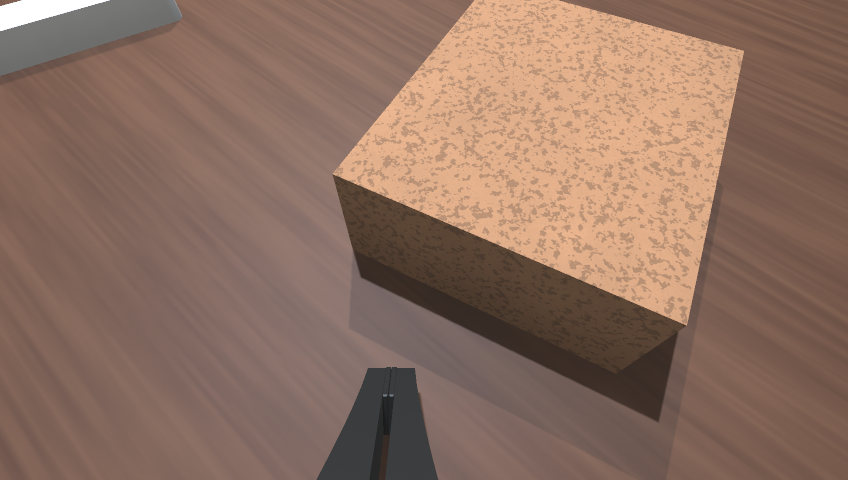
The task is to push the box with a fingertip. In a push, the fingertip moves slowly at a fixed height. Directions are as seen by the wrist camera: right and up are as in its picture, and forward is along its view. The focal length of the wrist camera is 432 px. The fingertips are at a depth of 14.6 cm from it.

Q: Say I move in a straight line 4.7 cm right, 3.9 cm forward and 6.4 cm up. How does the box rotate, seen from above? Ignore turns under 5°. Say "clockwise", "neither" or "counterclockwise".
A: neither

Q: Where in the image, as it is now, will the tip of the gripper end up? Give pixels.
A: [508, 206]

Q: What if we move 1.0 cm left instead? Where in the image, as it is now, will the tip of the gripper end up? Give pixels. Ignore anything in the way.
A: [361, 385]

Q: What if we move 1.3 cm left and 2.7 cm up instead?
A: [352, 306]
